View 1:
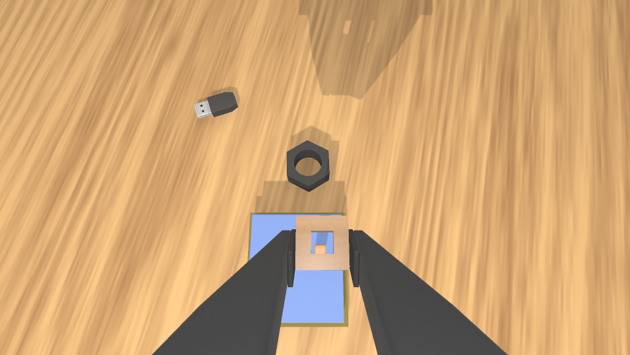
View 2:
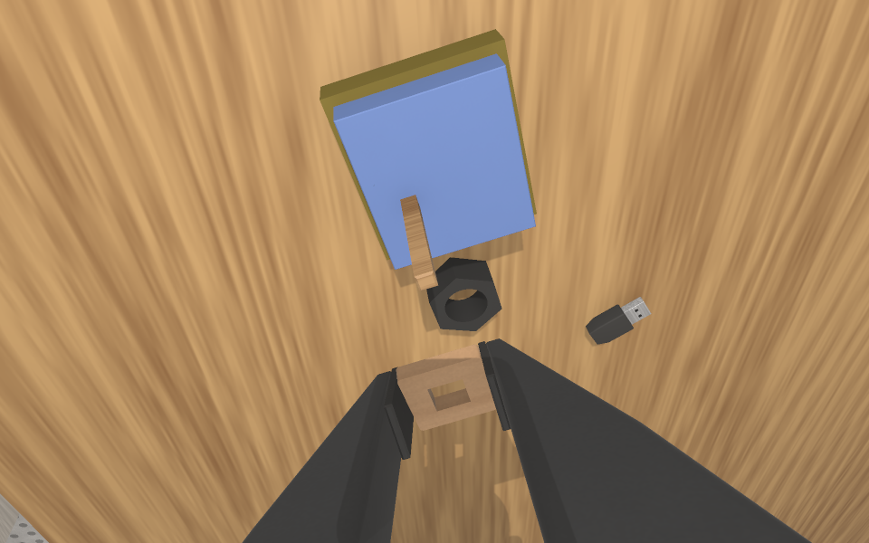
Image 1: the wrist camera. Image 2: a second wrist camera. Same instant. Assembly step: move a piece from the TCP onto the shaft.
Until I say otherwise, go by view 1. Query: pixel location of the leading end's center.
[322, 243]
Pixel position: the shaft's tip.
[320, 250]
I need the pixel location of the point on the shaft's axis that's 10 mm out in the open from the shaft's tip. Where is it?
[320, 248]
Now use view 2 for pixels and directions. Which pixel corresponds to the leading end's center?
[446, 381]
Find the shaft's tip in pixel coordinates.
[426, 282]
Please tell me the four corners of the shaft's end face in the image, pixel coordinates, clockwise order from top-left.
[416, 279], [432, 274], [436, 285], [421, 290]
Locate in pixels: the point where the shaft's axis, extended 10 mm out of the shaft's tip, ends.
[430, 302]
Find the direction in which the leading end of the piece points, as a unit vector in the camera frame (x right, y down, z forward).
[-0.14, -0.60, 0.79]
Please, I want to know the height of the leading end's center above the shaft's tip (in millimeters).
43
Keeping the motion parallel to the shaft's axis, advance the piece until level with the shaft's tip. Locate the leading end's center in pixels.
[425, 279]
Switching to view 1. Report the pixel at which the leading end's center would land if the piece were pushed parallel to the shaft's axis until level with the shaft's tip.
[320, 252]
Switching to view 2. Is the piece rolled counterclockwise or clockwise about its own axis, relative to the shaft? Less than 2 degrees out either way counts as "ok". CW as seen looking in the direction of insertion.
ok
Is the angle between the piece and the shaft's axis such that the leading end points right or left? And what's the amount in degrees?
0 degrees
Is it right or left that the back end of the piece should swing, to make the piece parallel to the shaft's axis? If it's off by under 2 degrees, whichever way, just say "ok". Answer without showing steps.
ok
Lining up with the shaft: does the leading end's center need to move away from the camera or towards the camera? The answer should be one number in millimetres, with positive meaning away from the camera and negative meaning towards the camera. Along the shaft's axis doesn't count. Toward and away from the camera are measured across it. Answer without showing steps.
+1
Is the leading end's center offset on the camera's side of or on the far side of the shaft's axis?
Camera's side
